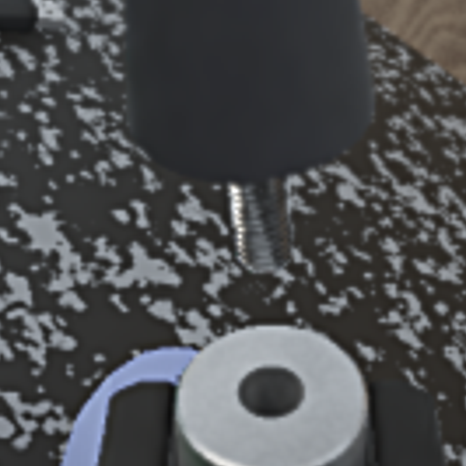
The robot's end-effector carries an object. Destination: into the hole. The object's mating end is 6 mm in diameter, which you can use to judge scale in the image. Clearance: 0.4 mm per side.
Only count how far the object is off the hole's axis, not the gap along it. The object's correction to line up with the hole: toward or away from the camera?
Toward
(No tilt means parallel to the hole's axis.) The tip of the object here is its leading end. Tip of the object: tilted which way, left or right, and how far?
4° to the right
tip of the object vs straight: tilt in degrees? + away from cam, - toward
+5°
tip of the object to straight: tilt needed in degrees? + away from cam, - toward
-5°
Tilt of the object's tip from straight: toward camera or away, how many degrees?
Away, 5°
